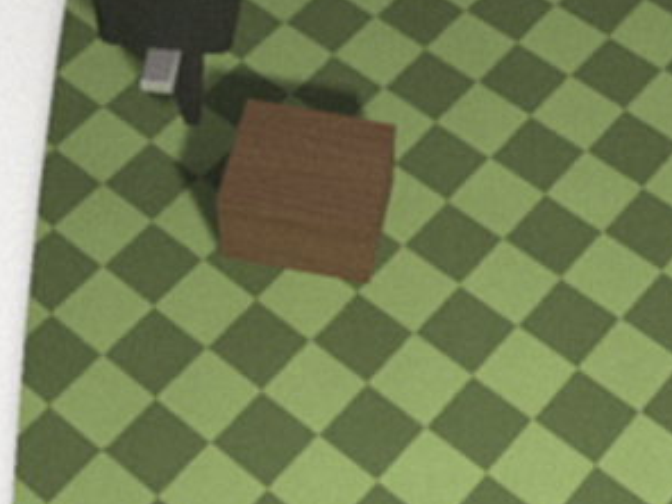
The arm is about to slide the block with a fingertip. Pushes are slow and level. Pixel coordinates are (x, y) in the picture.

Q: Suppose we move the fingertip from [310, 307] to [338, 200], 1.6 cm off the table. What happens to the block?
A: It slides, and turns counterclockwise by about 30° (seen from above).
